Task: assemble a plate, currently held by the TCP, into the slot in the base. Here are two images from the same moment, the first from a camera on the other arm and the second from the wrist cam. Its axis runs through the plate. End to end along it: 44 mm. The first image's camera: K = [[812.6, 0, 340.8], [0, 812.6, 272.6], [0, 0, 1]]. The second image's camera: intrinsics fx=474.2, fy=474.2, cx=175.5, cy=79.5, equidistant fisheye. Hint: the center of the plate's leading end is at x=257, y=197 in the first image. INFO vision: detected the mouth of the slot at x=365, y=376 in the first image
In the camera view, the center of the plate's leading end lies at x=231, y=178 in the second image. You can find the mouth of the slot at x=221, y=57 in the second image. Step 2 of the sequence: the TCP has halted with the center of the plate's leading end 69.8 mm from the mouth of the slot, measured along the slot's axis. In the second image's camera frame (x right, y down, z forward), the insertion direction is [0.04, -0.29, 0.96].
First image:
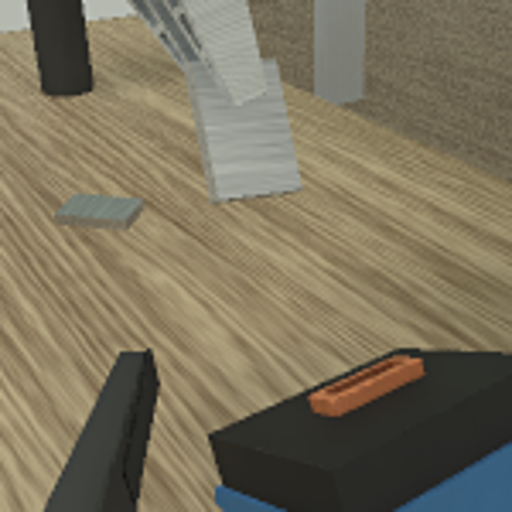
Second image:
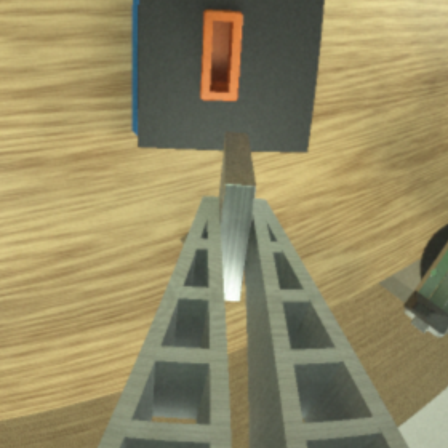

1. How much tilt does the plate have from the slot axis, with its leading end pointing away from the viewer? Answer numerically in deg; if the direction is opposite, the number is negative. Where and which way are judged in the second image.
9

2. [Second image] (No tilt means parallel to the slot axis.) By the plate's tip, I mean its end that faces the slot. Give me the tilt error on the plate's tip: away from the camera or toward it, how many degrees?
Away from the camera, 9°

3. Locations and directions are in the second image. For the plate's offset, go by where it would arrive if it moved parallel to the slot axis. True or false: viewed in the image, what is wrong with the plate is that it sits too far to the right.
False

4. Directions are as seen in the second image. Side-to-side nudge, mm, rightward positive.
4 mm

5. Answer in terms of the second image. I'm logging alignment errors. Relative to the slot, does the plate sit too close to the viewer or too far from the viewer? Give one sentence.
It sits too far from the viewer.
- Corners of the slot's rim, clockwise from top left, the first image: x=321, y=392, x=392, y=360, x=407, y=361, x=335, y=394
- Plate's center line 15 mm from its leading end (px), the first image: x=248, y=151
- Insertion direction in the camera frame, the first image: [0.27, 0.95, 0.12]
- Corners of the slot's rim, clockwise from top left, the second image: x=213, y=20, x=233, y=21, x=229, y=92, x=209, y=92
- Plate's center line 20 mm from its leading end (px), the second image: x=232, y=204
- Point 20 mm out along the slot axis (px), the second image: x=224, y=69
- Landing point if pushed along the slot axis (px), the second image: x=220, y=103
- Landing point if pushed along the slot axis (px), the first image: x=317, y=399

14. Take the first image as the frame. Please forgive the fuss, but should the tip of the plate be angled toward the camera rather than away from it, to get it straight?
No

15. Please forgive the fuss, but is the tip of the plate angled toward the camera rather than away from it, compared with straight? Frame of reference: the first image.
Yes
